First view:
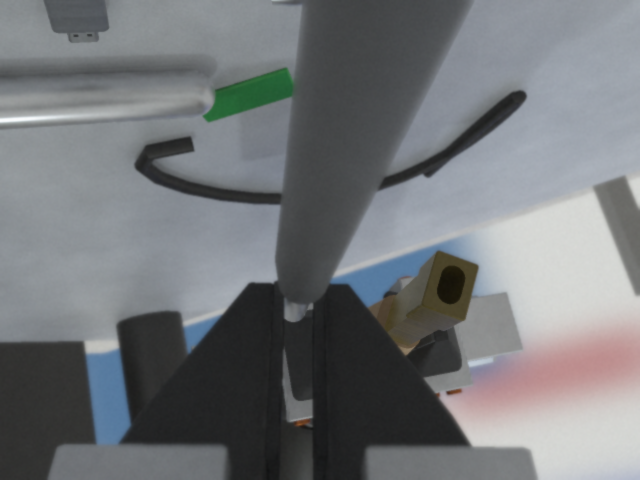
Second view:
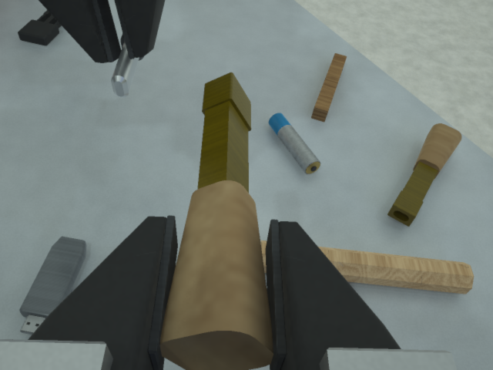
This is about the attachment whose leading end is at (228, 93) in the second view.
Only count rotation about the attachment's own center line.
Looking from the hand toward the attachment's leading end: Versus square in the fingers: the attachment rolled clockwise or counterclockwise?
counterclockwise
